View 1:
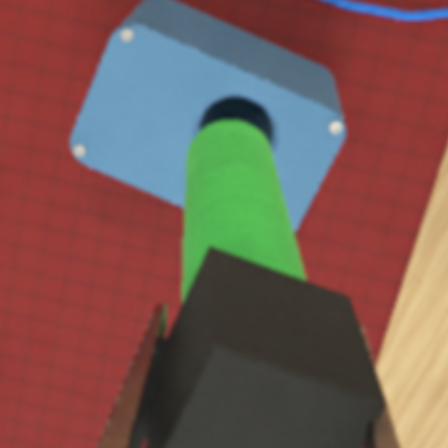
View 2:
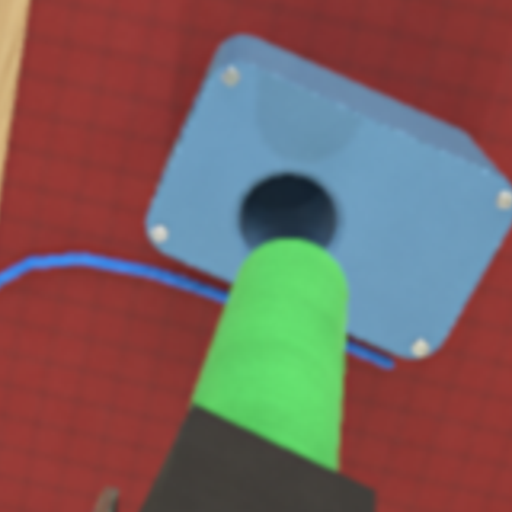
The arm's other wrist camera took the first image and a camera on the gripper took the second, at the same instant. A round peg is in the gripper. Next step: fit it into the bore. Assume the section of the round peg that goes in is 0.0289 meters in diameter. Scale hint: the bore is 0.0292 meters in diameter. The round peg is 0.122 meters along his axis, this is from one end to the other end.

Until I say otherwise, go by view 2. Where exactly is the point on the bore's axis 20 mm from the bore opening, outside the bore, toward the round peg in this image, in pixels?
(289, 246)
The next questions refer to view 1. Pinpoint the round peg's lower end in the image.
(229, 161)
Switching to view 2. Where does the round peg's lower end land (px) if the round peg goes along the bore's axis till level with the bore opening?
(287, 240)
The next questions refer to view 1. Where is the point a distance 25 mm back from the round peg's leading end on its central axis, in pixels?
(233, 194)
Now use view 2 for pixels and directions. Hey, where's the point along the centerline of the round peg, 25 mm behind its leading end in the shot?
(281, 336)
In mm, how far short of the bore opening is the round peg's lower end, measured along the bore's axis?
Unclear at this size: about 31 to 59 mm. A closer look would settle it.
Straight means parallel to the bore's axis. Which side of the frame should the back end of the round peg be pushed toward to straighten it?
Right
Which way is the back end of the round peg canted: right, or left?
It's canted left.
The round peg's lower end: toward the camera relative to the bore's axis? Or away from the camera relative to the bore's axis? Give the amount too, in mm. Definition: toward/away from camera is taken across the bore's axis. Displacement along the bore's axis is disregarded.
5.5 mm away
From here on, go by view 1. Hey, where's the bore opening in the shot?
(235, 133)
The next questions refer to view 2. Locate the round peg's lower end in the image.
(290, 292)
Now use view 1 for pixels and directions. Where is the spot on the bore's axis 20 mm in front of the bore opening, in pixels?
(232, 154)
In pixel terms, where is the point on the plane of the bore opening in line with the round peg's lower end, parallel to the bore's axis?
(236, 120)
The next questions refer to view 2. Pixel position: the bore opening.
(287, 222)
